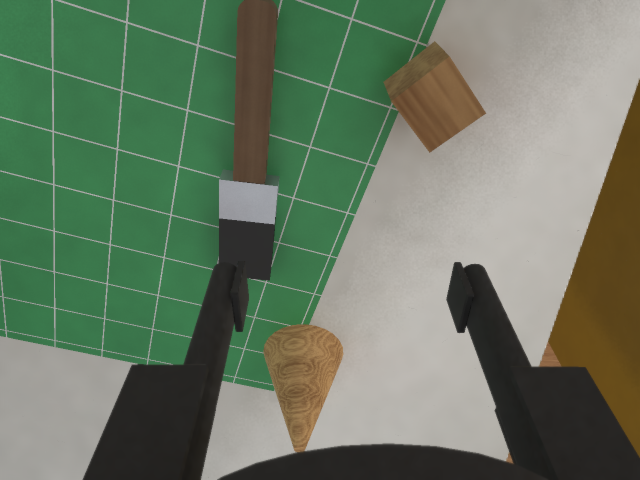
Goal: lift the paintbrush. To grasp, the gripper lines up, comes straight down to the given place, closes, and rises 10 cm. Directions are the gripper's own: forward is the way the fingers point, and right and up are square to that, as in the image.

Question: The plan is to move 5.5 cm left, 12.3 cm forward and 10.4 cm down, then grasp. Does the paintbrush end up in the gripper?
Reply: No
